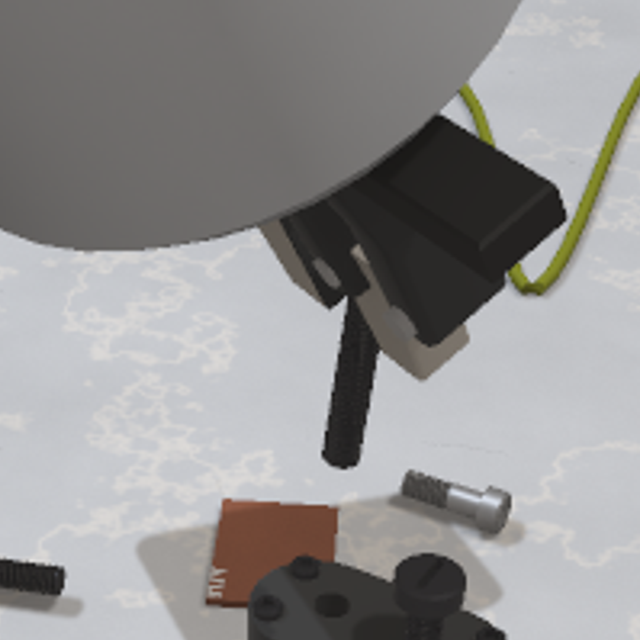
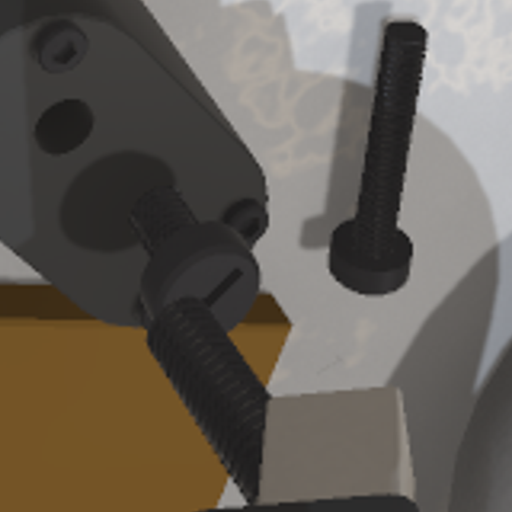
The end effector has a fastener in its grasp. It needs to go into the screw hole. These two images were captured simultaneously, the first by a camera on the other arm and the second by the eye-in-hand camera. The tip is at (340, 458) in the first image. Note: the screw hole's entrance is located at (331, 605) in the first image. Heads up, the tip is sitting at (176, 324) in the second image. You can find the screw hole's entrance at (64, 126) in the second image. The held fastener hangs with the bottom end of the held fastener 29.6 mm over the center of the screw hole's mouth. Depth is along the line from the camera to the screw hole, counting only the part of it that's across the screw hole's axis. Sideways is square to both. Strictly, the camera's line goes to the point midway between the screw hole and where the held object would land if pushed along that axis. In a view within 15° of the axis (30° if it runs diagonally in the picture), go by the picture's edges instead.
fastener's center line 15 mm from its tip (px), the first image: (354, 376)
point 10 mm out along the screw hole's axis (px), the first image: (334, 557)
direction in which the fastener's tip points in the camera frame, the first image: [-0.15, 0.78, 0.61]
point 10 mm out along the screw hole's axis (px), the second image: (98, 186)
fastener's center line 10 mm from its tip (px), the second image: (232, 407)
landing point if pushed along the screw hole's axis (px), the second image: (64, 127)
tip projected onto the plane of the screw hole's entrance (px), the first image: (331, 605)

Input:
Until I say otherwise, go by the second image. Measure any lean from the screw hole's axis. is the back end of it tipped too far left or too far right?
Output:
right

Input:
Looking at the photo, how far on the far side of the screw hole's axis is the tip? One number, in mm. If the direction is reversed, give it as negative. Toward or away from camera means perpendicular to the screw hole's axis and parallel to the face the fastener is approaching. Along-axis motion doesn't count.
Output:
0.0

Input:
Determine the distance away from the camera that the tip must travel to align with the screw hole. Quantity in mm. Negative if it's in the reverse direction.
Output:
0.0
